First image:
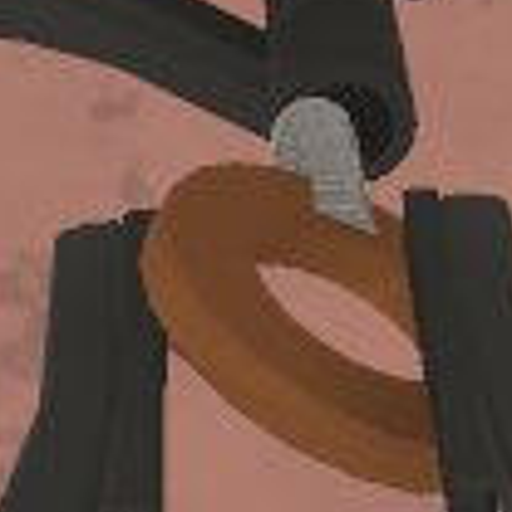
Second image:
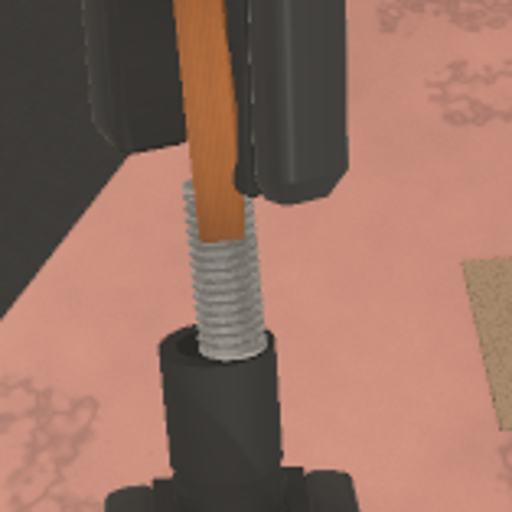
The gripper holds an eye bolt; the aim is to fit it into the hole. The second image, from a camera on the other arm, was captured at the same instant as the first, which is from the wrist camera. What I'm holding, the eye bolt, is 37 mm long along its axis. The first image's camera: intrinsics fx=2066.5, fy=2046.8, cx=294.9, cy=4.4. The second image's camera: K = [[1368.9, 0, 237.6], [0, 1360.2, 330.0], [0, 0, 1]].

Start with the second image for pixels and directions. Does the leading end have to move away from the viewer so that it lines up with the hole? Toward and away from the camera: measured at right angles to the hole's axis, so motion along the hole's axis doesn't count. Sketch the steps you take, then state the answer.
The second image: leading end at [233, 348], hole at [216, 343]
The first image: leading end at [312, 132], hole at [346, 126]
Let g be the gap along the axis, d the offset away from the second image's camera, and s the offset to the right in the second image
s ≈ 1.4 mm
In the second image it looks -0.6 mm out along the axis: 0.92 g + 0.39 d = -0.6
In the first image it looks -2.5 mm across the axis (right is positive): 0.81 d - 0.59 s = -2.5
Solving: g = 0.2 mm, d = -2.1 mm
Answer: Yes

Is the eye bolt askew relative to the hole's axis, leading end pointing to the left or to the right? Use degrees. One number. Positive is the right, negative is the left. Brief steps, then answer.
Leading end at [233, 348]
20 mm back along its center line: [210, 118]
If it were straight, that would be at [215, 119]
The difference has a component of 4.6 px to the left
At about 12.52 px/mm, that's 4.6 / 12.52 = 0.4 mm
Its rear end leans asin(0.4 / 20) = 1° that way, so its leading end points to the right
Answer: 1

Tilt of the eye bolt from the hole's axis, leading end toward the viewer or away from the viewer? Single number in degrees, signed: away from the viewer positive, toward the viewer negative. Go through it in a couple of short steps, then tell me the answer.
If it were straight, the eye bolt would be seen about 67° from end-on
It's seen about 68° from end-on
Its rear end leans 68 - 67 = 1° away from the viewer, so its leading end points toward the viewer
Answer: -1
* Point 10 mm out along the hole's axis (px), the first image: [356, 199]
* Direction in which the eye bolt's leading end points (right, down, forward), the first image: [-0.08, -0.44, 0.90]
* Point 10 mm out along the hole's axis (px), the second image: [207, 234]
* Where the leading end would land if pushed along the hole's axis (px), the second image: [233, 350]
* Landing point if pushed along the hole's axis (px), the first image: [311, 130]

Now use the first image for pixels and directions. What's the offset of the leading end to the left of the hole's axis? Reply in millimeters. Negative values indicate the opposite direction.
2.5

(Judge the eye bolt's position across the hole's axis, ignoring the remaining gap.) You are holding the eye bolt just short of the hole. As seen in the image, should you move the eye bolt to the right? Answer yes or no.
Yes
